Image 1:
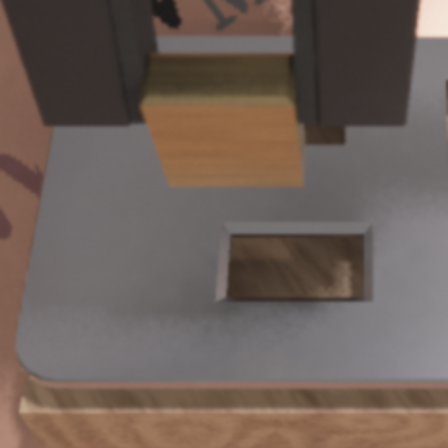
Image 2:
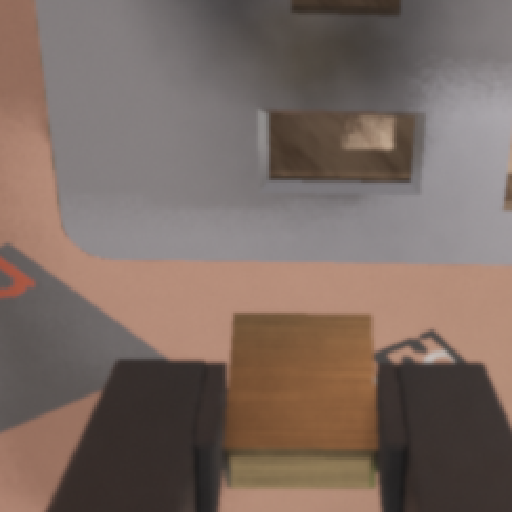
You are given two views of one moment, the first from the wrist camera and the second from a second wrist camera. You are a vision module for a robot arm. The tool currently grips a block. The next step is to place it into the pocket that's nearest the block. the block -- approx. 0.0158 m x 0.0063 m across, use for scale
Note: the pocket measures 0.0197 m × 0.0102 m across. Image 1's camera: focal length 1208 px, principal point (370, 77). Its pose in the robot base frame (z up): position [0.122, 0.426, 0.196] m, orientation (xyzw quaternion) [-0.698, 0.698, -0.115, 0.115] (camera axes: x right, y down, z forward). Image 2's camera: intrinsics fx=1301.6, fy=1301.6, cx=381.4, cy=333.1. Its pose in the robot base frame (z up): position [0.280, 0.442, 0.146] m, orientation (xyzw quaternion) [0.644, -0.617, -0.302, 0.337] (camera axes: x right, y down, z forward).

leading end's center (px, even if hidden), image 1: (238, 165)

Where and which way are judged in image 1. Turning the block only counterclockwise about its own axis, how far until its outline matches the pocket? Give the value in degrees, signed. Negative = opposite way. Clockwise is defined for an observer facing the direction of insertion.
0
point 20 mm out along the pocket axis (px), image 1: (288, 190)
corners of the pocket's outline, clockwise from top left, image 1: (229, 229), (364, 229), (363, 293), (224, 293)

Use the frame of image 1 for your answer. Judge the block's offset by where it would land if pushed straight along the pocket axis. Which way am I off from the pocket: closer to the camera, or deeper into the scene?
Closer to the camera.
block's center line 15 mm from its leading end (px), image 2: (301, 424)
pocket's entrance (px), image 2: (341, 153)
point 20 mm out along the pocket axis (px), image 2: (344, 233)

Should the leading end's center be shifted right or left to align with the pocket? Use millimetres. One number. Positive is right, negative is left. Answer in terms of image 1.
6

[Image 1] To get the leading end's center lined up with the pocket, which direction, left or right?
right
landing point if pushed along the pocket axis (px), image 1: (259, 289)
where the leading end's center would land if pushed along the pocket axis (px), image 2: (304, 181)
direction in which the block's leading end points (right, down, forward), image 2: [-0.04, -0.69, 0.73]
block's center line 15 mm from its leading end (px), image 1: (225, 106)
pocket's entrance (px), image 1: (295, 261)
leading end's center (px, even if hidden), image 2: (302, 329)

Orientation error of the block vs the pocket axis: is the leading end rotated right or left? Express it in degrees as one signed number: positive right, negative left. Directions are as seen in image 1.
1

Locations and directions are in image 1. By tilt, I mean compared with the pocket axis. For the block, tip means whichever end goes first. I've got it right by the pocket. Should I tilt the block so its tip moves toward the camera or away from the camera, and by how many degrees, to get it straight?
Tip toward the camera, 6°

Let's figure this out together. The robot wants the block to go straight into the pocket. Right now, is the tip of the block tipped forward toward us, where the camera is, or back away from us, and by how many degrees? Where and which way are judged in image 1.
Back away from us, 6 degrees.
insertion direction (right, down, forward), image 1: [0.00, 0.58, 0.81]
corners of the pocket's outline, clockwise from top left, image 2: (267, 117), (416, 120), (411, 187), (268, 184)

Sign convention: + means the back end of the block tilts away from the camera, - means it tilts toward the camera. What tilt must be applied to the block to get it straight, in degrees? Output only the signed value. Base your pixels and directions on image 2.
-6
